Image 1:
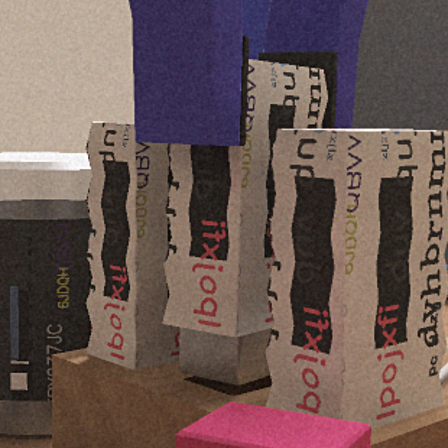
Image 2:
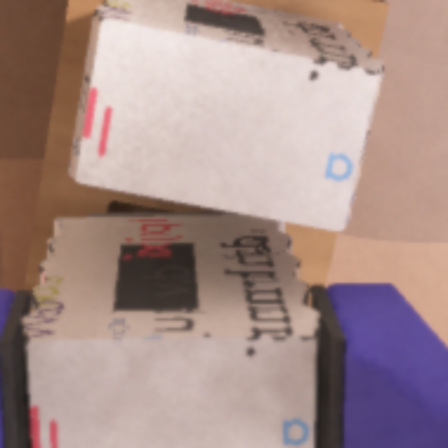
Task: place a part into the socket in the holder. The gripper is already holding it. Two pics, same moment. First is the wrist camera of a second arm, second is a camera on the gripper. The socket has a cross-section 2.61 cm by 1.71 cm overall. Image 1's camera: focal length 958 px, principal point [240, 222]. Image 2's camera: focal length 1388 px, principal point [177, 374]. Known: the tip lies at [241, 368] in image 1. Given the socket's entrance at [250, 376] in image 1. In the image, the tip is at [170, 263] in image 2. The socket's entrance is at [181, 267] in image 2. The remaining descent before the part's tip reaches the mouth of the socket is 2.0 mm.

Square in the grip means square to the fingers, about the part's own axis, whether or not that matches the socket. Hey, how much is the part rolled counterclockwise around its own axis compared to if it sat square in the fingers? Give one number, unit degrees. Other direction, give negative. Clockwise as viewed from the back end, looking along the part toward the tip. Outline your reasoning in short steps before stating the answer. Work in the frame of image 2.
Across its tip, its midline runs from [91, 264] to [248, 261]
Square in the fingers, that would run from [91, 264] to [248, 261]
So it's rolled about 0°
=> 0
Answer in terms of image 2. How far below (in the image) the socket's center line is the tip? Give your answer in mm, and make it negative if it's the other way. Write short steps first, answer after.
Tip at [170, 263], socket at [181, 267]
Gap along the axis ≈ 2.0 mm
Pushed straight in, it lands at [170, 259]
Its miss has a component of 7.3 px toward the top of the picture
Scale that way ≈ 6.19 px/mm
Offset = 7.3 / 6.19 = 1.2 mm
=> -1.2
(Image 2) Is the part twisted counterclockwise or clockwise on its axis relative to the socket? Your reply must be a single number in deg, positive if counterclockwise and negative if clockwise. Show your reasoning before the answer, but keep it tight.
Across its tip, its midline runs from [91, 264] to [248, 261]
Matched to the socket, that would run from [92, 249] to [246, 276]
So it's rolled about 11° counterclockwise
=> 11
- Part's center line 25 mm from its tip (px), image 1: [245, 258]
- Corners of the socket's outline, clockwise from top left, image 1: [181, 378], [265, 359], [317, 374], [233, 396]
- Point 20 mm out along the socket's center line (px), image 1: [251, 289]
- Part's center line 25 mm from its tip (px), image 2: [170, 308]
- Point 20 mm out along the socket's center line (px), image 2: [179, 302]
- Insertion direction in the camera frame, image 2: [0.02, -0.32, 0.95]
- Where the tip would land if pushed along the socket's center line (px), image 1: [241, 377]
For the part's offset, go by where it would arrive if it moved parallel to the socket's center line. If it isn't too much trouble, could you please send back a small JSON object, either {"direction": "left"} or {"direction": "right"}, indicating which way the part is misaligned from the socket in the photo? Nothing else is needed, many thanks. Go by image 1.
{"direction": "left"}
